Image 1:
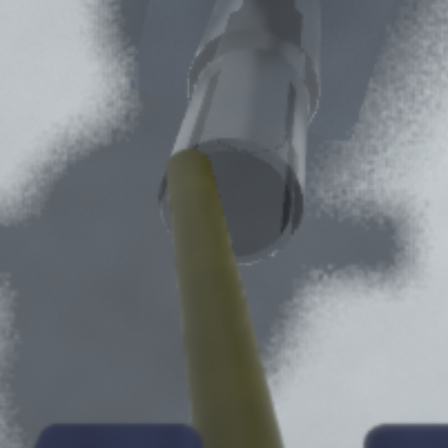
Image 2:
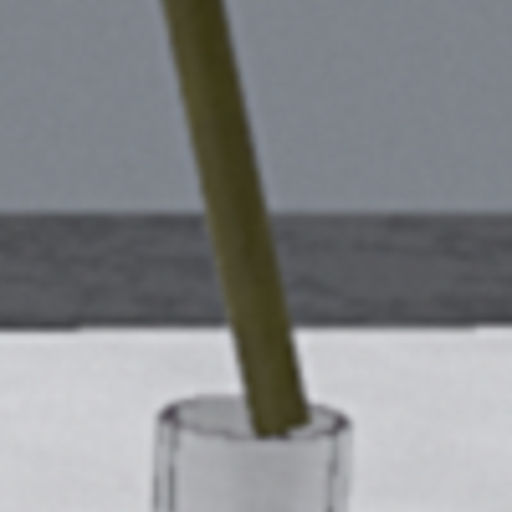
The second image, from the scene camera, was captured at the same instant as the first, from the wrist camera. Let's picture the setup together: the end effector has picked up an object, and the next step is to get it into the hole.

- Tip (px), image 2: (281, 426)
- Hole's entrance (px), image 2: (254, 417)
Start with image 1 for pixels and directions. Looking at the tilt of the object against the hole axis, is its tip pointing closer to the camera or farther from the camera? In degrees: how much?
Farther, 11°
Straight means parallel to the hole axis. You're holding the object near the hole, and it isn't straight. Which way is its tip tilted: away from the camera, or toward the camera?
away
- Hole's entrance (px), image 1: (230, 205)
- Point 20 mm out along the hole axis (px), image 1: (210, 306)
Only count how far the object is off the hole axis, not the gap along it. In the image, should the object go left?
No
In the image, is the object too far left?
Yes
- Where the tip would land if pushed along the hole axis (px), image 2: (281, 435)
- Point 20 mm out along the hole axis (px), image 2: (266, 195)
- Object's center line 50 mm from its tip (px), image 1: (234, 423)
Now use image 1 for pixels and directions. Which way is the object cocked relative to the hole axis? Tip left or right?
Left
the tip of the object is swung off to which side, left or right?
left
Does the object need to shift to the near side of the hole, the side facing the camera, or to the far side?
far
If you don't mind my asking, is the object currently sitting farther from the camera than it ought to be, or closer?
closer
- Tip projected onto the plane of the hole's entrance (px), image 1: (189, 167)
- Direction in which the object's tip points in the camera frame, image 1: [-0.21, -0.19, 0.96]
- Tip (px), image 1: (188, 170)
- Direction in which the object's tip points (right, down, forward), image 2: [0.21, 0.94, 0.27]
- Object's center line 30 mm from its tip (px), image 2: (212, 95)
